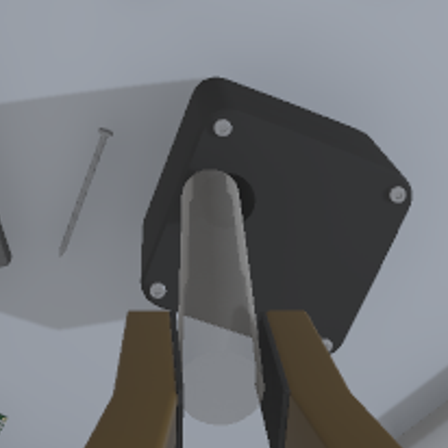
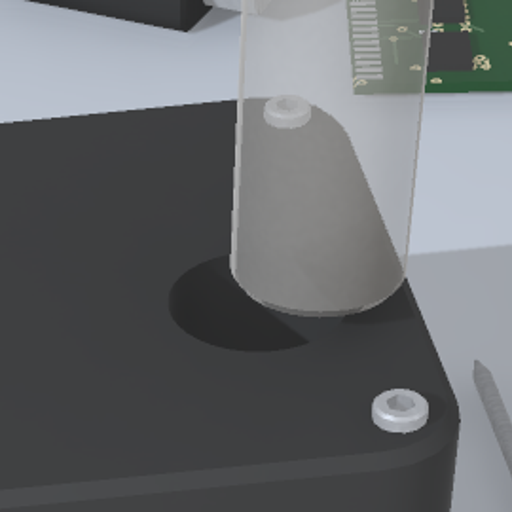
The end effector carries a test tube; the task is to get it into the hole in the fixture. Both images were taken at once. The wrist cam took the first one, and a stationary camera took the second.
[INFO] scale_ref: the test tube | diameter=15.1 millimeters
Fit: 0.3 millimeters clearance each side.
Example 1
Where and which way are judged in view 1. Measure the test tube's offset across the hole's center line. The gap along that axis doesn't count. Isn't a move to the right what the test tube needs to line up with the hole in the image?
Yes

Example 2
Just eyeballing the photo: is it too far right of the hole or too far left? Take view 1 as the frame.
It's too far left.

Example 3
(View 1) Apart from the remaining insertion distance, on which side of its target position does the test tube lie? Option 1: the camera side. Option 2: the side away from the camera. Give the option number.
1

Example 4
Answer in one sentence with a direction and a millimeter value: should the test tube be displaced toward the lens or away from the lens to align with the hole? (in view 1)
It should be displaced 3.3 mm away from the lens.

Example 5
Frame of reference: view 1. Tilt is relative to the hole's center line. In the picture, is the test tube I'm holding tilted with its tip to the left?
No

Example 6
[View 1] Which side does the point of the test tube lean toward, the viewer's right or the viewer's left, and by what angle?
The viewer's right, 3°

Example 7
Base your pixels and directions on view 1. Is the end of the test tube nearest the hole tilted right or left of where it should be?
right
